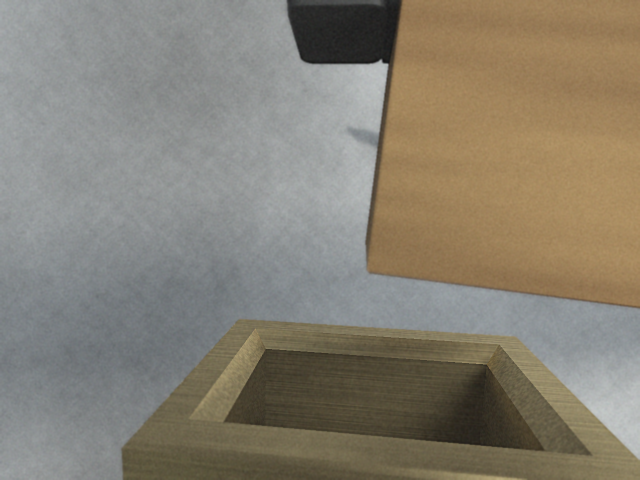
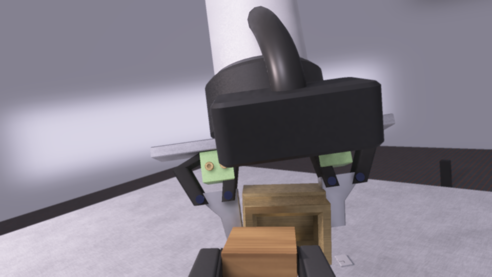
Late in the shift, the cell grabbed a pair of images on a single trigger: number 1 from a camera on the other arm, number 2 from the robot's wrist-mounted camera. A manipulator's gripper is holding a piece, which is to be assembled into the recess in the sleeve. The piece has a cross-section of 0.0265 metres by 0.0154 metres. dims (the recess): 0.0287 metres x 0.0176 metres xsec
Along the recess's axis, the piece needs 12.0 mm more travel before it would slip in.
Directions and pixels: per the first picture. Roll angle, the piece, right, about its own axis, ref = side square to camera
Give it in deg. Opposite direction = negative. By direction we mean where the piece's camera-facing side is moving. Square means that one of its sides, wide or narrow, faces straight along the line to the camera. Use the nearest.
20
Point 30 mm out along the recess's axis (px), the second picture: [295, 263]
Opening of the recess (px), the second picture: [288, 235]
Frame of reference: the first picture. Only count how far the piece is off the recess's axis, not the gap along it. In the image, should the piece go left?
Yes
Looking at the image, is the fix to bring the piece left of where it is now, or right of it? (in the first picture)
The fix is to bring it left.
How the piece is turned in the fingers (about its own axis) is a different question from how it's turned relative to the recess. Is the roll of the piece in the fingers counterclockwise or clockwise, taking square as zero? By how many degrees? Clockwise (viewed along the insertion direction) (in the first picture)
0 deg
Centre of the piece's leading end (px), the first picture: [499, 272]
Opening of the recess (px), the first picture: [376, 373]
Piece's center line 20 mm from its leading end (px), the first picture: [539, 59]
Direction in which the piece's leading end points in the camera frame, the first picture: [-0.11, 0.98, 0.17]
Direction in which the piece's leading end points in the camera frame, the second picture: [0.10, -0.06, 0.99]
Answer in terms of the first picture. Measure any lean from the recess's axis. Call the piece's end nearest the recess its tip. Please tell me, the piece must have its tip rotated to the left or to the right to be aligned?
To the right.
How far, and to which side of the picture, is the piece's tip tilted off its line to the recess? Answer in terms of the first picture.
5° to the left
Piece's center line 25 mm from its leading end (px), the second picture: [260, 269]
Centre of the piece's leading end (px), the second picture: [264, 244]
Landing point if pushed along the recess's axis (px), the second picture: [263, 234]
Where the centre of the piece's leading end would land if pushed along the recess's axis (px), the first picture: [488, 386]
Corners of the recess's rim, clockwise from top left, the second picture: [256, 218], [318, 216], [319, 253], [257, 254]
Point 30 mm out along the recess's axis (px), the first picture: [390, 84]
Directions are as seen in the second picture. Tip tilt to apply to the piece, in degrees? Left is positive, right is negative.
+5°
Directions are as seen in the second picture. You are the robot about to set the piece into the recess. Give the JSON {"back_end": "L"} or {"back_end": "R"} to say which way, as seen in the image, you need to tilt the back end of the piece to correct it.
{"back_end": "R"}
